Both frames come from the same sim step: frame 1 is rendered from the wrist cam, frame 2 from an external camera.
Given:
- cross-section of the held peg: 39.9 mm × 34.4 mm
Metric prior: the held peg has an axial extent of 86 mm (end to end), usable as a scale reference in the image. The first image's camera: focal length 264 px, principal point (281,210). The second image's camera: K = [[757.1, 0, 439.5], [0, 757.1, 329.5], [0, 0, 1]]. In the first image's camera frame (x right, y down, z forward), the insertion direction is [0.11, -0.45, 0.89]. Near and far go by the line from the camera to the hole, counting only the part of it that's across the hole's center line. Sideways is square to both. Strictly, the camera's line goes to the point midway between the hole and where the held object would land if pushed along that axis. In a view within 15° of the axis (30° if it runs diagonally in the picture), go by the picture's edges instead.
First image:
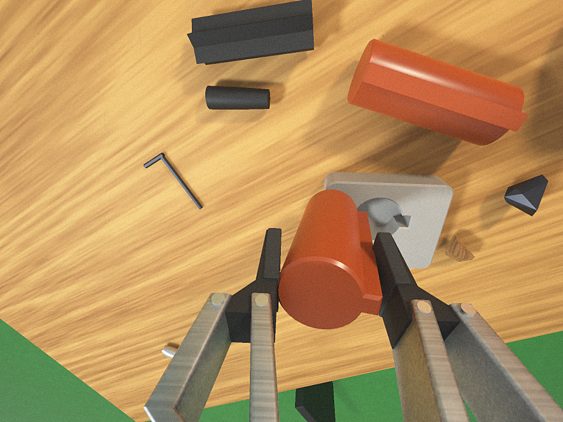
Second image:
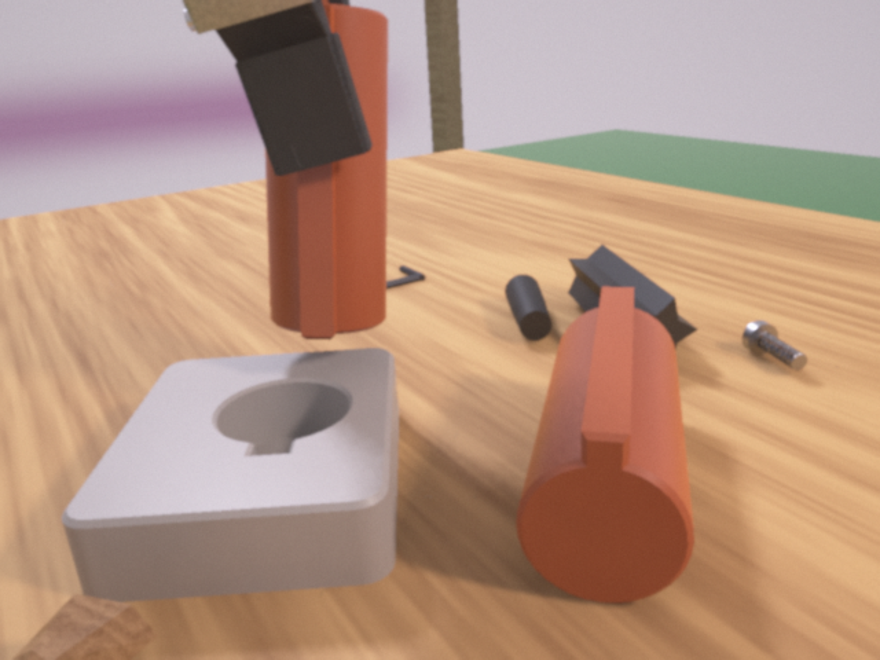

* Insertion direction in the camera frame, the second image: [0.06, 0.93, 0.37]
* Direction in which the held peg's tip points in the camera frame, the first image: [0.22, -0.36, 0.90]

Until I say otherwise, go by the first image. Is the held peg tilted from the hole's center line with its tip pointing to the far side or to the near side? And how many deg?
7 deg to the far side

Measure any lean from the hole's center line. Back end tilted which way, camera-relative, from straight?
Toward the camera.
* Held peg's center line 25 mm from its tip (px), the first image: (328,228)
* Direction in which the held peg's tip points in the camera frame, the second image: [-0.03, 0.97, 0.25]
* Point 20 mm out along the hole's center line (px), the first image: (383,235)
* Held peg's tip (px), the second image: (328,320)
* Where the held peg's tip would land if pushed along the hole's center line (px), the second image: (332,353)
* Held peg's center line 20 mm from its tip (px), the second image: (328,254)
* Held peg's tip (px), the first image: (331,213)
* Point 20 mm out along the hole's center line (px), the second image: (272,337)

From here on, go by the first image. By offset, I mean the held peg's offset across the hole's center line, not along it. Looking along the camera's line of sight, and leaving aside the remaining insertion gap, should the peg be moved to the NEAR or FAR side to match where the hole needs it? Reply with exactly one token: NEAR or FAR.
FAR

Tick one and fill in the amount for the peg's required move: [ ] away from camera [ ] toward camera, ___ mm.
Away from camera, 21.5 mm
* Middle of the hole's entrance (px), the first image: (377,220)

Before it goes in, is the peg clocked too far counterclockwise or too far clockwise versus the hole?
clockwise

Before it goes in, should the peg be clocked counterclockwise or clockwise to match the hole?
counterclockwise
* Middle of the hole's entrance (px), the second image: (283,407)
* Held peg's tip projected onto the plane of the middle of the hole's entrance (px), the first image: (330,206)
